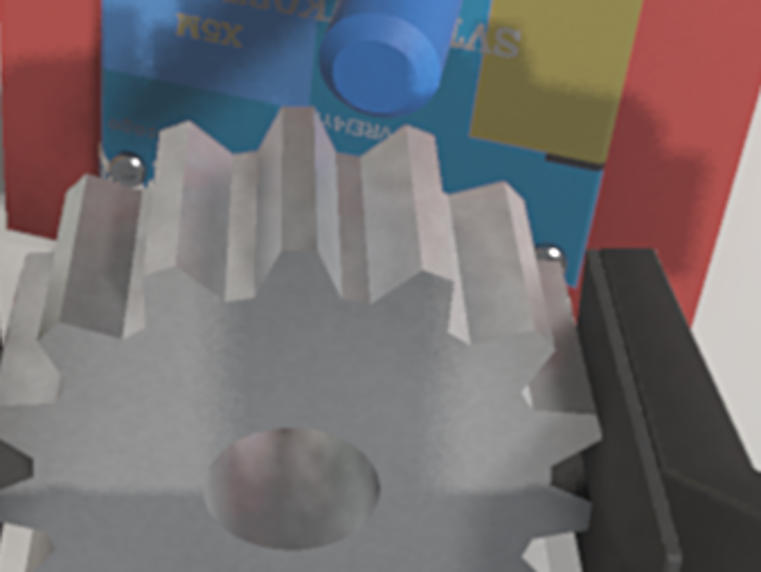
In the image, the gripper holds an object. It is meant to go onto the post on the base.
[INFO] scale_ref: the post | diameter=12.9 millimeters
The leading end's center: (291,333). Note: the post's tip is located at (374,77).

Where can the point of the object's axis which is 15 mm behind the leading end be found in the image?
(291,475)
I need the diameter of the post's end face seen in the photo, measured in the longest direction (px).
87 px
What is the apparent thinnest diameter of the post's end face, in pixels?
70 px
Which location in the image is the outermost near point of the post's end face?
(386,43)
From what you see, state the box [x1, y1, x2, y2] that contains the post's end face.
[332, 40, 417, 112]
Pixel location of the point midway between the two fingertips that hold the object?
(287,357)
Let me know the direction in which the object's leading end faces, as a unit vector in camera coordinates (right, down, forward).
[0.00, -0.50, 0.86]
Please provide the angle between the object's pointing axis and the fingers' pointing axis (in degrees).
0°
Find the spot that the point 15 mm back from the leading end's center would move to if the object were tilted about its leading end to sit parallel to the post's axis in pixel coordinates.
(243,470)
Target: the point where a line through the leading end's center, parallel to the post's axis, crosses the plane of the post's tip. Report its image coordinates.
(373,100)
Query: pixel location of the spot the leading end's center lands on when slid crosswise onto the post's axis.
(291,307)
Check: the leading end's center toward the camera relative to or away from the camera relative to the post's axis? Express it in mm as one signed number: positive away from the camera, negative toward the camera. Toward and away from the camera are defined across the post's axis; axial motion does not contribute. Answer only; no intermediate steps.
2.8
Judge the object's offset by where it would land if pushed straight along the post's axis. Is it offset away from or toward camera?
Away
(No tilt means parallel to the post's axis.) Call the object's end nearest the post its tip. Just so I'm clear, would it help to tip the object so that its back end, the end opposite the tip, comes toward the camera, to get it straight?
No
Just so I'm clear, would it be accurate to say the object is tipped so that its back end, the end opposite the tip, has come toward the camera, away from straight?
Yes
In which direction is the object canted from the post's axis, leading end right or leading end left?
left
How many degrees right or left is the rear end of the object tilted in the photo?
14° right.
